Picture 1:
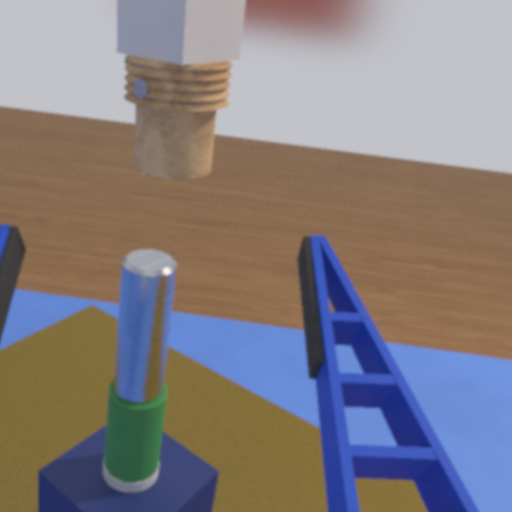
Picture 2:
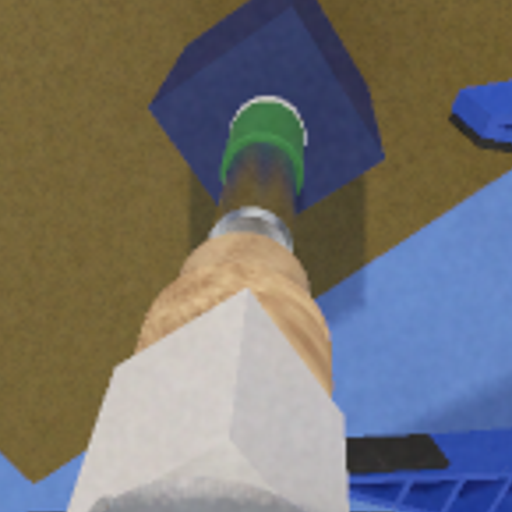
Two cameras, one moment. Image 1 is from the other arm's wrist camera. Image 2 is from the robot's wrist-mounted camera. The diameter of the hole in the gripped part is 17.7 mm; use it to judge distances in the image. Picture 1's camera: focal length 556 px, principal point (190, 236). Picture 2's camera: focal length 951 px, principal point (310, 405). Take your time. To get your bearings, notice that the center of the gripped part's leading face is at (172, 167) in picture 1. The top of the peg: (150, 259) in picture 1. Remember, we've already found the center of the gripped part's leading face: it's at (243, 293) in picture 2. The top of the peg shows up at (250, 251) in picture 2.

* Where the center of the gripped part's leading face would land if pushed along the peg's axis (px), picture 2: (253, 231)
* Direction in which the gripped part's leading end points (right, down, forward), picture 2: [0.00, -0.54, 0.84]
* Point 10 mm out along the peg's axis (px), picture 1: (152, 229)
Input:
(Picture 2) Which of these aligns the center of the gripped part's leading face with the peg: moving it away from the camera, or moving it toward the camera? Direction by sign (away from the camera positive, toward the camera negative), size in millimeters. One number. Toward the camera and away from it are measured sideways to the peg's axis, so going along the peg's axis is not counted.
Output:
4
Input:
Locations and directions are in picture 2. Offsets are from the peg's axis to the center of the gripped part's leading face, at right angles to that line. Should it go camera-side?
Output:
No.
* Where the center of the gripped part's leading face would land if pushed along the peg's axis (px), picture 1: (163, 259)
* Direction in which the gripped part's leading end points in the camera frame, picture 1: [-0.07, 0.91, 0.42]
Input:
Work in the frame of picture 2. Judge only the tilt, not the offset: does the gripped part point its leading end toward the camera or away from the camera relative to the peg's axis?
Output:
Toward
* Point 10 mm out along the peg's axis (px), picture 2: (248, 271)
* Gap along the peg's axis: 29 mm
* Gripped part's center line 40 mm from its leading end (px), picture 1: (181, 14)
